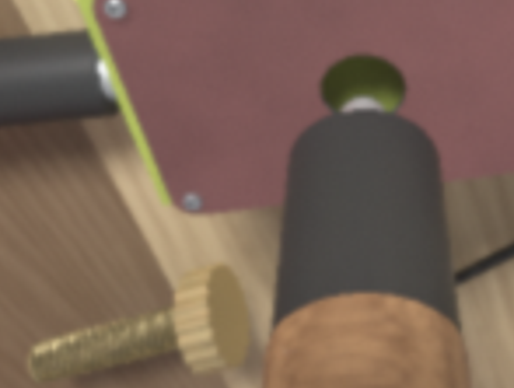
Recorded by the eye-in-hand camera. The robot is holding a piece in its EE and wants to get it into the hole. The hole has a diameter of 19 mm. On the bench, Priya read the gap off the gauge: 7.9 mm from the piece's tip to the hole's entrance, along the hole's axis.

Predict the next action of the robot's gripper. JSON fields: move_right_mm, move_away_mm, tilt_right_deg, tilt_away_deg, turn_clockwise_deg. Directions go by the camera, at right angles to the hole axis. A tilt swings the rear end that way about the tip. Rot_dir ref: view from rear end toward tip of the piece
{"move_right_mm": 0.0, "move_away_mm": 0.0, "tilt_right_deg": 0, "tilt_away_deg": 0, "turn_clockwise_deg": 0}
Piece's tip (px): (363, 113)
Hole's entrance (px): (363, 89)
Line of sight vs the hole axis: 39°
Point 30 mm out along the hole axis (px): (364, 192)
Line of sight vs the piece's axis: 40°
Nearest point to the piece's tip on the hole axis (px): (363, 113)
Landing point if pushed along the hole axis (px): (363, 89)
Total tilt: 0°
